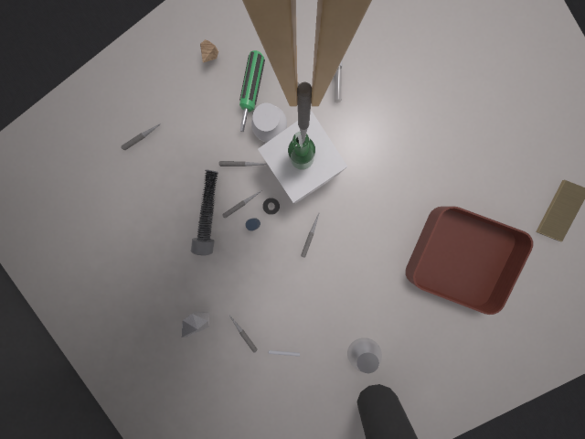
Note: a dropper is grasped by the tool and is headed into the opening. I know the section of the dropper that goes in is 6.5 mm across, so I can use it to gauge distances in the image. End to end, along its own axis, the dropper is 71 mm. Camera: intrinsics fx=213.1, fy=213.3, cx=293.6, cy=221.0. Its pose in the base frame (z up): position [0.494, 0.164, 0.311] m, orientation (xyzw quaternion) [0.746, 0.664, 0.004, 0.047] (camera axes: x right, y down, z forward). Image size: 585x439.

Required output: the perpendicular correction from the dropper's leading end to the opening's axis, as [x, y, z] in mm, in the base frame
[-4.3, -1.7, 0.0]

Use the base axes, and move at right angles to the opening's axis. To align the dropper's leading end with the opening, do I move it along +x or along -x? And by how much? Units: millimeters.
4 mm -x

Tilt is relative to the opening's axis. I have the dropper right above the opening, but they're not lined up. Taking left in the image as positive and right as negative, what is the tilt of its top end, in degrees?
-2°

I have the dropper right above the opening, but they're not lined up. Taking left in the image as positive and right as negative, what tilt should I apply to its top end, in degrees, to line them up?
2°

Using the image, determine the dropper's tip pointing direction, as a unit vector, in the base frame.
[0.08, -0.03, -1.00]

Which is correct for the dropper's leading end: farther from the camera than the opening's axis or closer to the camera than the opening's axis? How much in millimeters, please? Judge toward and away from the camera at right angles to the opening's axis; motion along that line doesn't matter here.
4 mm closer

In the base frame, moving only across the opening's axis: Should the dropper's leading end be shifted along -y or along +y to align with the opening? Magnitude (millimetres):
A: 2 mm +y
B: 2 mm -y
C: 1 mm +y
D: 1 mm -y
B

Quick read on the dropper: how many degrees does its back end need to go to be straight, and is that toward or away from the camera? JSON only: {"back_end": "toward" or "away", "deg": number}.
{"back_end": "toward", "deg": 5}

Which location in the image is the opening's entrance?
(300, 139)

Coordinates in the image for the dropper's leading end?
(303, 142)

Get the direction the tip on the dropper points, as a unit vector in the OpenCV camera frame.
[0.03, 0.01, 1.00]

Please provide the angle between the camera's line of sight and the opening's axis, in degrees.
17

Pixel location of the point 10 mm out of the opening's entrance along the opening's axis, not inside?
(300, 135)

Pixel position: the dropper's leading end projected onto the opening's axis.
(300, 137)

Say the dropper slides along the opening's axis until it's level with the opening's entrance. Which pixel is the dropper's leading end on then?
(303, 144)
